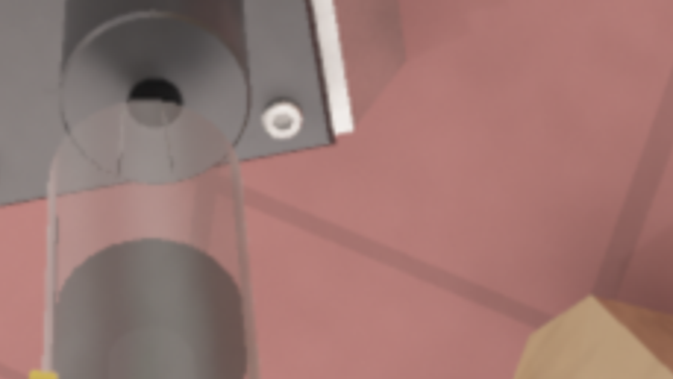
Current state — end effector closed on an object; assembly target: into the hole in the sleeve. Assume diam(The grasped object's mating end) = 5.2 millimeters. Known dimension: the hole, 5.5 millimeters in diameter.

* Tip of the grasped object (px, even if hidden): (143, 119)
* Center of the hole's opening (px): (155, 102)
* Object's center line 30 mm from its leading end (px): (149, 310)
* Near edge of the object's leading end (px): (143, 100)
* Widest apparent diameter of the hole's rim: 56 px
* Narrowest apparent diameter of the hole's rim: 51 px
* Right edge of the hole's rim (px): (183, 103)
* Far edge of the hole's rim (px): (155, 128)
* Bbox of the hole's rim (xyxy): [127, 77, 183, 128]
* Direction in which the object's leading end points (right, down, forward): [-0.03, -0.71, 0.70]
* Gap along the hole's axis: 4 mm
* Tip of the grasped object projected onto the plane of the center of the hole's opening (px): (143, 100)
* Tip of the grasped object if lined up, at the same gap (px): (155, 122)
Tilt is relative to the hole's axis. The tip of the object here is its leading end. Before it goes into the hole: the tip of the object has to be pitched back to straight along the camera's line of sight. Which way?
Away from the lens
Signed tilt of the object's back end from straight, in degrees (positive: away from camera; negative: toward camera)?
+2°
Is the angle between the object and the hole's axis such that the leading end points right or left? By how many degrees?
Left, 1°
